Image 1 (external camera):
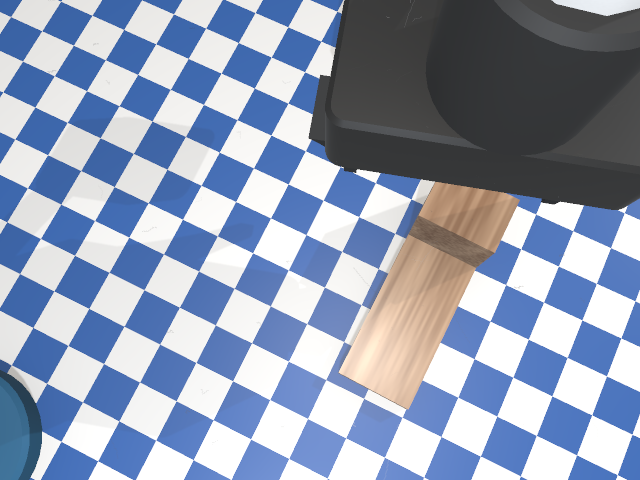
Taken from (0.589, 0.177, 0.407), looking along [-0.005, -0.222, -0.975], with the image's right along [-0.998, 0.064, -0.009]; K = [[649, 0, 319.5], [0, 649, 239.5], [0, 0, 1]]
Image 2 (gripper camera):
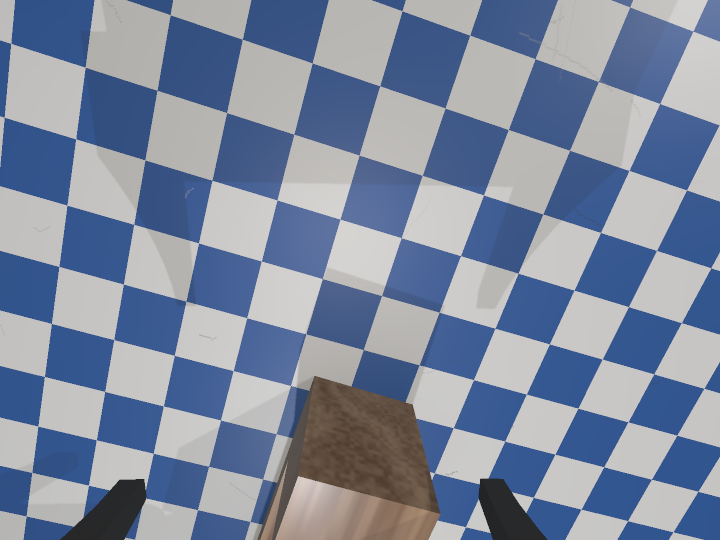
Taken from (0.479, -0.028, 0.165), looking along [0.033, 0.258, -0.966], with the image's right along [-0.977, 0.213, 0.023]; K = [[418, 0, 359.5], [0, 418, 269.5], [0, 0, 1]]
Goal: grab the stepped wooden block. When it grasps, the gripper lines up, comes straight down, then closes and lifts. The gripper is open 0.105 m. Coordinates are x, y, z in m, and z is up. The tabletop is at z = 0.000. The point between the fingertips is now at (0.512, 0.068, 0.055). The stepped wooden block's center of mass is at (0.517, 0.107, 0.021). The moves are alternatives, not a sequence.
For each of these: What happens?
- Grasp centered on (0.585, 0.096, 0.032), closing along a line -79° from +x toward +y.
The fingers miss it, and close on air.
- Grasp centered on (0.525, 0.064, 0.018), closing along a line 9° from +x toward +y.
It slips out as the fingers close.
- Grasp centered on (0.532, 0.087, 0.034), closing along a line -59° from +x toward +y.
A finger catches its edge, and pushes it aside.
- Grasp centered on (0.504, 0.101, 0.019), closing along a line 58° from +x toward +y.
It's held firmly, and lifts cleanly.
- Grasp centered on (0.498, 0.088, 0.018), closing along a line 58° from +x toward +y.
It's held firmly, and lifts cleanly.
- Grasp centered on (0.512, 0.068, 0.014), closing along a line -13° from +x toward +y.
It's held firmly, and lifts cleanly.
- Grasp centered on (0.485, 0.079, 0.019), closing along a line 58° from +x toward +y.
It's held firmly, and lifts cleanly.
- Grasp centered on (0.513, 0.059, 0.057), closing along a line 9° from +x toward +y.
It slips out as the fingers close.
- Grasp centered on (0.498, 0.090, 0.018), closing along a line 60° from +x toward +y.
It's held firmly, and lifts cleanly.
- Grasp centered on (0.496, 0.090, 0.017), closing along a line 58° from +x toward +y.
It's held firmly, and lifts cleanly.
